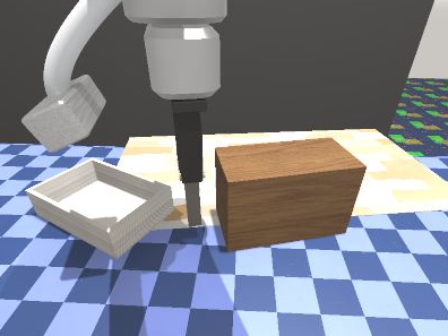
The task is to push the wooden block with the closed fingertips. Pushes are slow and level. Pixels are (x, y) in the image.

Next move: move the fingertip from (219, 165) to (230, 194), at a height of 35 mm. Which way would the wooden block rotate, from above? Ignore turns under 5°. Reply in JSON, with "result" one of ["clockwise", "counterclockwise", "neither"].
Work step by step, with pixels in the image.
In the image, it goes mostly down.
The center of mass is at (282, 191).
The push's line passes left of the center of mass.
Pushing down, left of the center of mass, turns it counterclockwise.
Answer: {"result": "counterclockwise"}
